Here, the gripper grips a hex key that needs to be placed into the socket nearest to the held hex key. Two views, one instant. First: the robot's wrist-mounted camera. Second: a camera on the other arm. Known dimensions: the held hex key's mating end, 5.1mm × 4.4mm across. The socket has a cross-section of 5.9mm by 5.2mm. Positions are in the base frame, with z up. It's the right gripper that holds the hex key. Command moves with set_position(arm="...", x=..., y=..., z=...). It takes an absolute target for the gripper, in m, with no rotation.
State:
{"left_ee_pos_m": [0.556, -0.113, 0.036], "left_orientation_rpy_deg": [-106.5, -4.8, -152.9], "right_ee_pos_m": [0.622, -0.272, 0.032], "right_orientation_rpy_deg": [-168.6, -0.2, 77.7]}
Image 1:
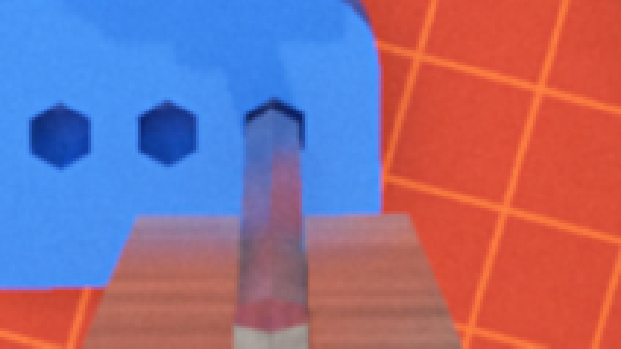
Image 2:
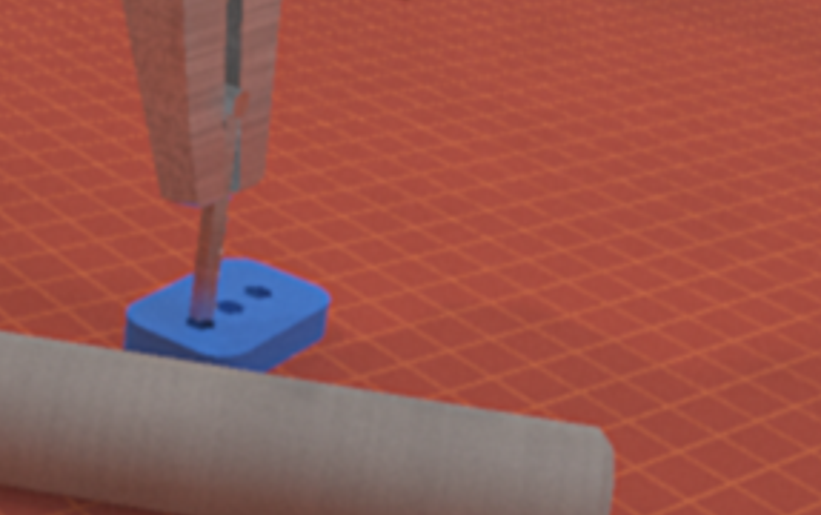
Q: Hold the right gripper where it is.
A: set_position(arm="right", x=0.622, y=-0.272, z=0.032)
